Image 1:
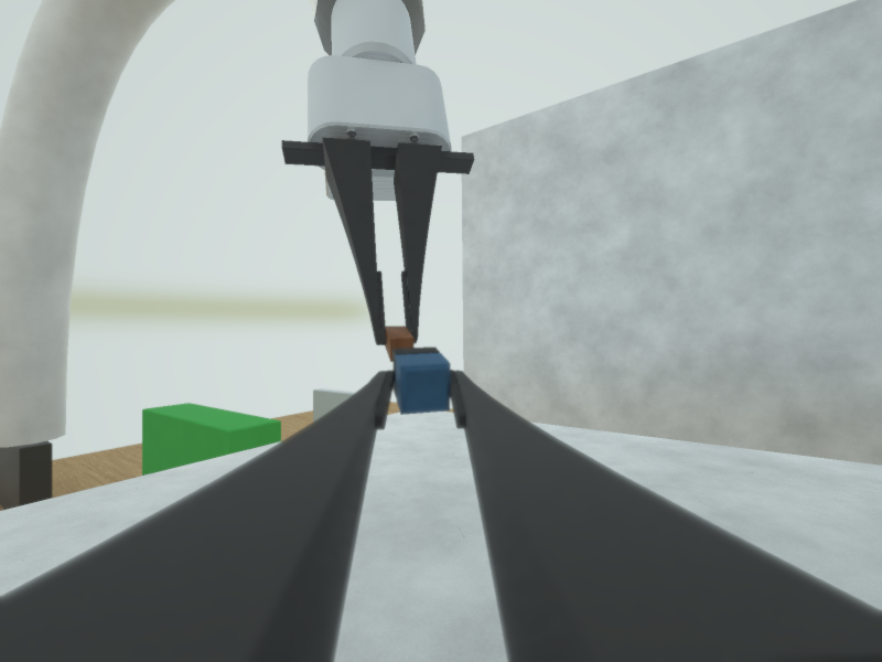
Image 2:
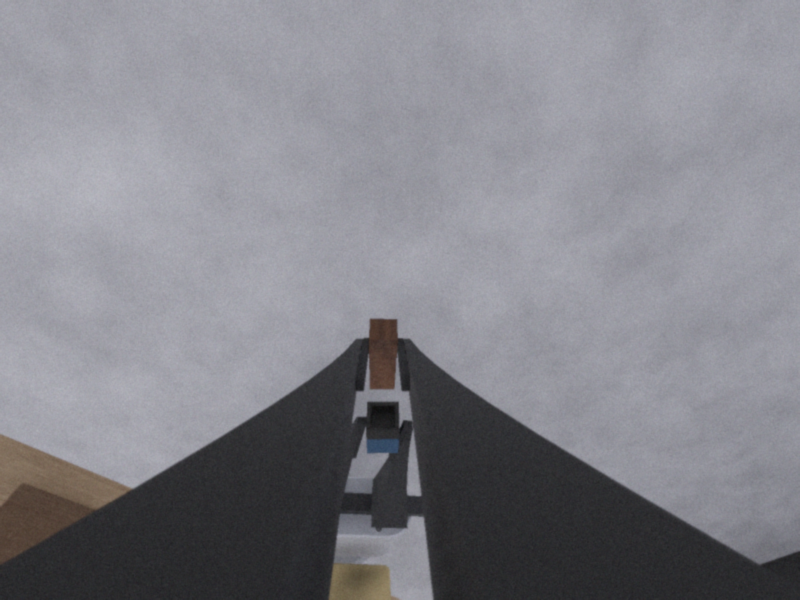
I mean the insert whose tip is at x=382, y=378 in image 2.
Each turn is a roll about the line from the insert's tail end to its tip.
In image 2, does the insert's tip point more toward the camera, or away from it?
Away
